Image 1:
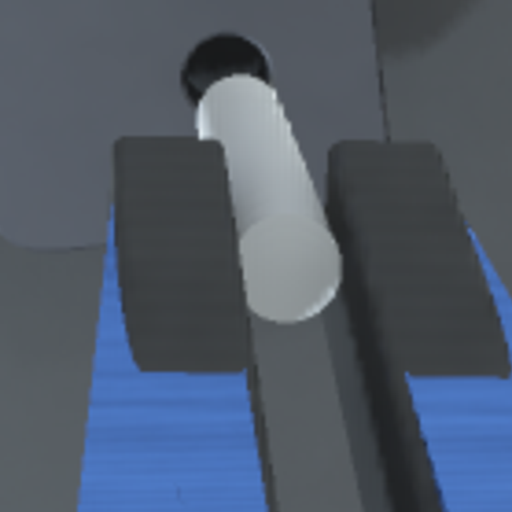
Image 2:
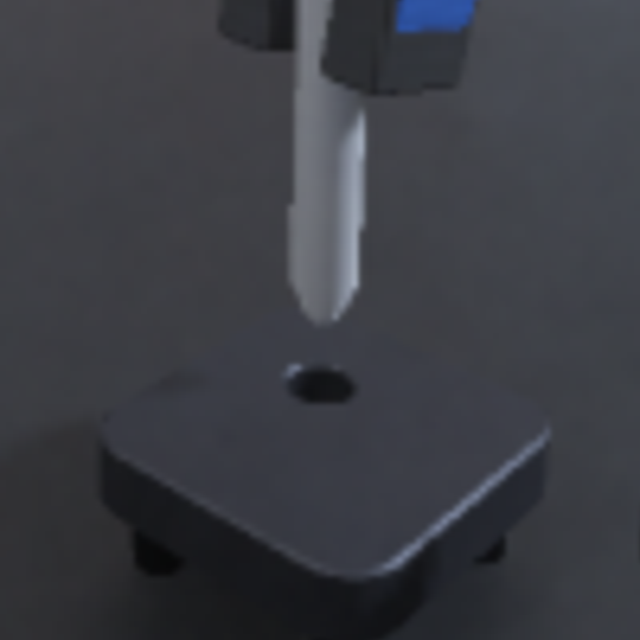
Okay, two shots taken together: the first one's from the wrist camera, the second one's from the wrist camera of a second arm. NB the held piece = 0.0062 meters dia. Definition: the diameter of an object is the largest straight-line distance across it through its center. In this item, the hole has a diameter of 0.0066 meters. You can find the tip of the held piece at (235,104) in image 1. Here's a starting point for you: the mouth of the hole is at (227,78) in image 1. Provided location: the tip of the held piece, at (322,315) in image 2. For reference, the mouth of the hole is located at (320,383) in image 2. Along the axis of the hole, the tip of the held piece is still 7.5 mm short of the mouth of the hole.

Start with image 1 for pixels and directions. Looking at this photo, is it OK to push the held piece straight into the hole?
Yes. It's lined up and straight, so slide it straight in.
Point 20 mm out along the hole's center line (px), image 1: (251,154)
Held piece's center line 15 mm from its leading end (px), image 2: (327,172)
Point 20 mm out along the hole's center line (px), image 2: (327,197)
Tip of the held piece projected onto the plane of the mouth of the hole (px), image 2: (320,383)
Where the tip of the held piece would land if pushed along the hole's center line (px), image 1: (227,78)
